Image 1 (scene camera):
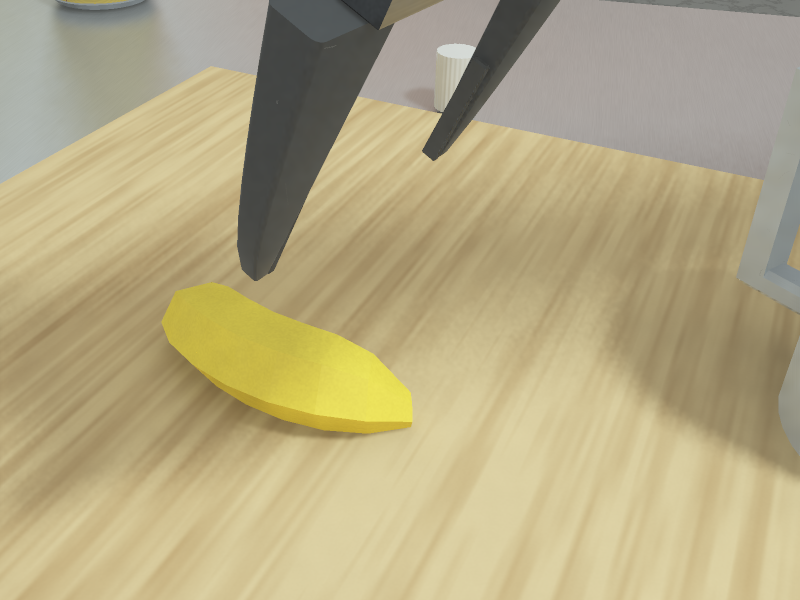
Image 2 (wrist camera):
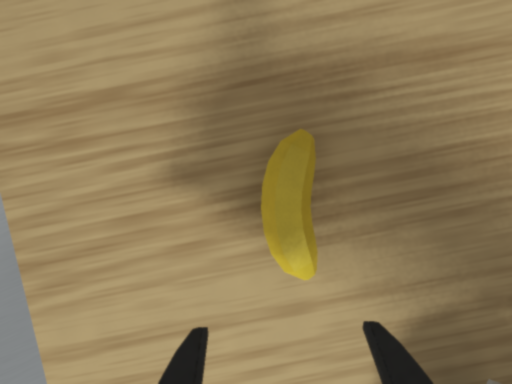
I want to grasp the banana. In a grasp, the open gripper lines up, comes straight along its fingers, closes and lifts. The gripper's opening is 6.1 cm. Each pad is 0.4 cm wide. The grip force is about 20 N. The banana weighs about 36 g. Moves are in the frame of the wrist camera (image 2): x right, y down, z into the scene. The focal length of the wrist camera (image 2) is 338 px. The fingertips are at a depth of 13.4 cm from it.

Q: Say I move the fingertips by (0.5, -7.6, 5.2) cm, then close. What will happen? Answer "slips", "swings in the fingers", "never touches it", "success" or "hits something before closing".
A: never touches it

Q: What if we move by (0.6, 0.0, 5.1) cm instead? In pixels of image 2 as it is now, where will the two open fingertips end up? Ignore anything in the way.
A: (232, 291) and (343, 287)

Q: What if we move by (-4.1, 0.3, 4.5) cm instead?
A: (143, 299) and (259, 295)
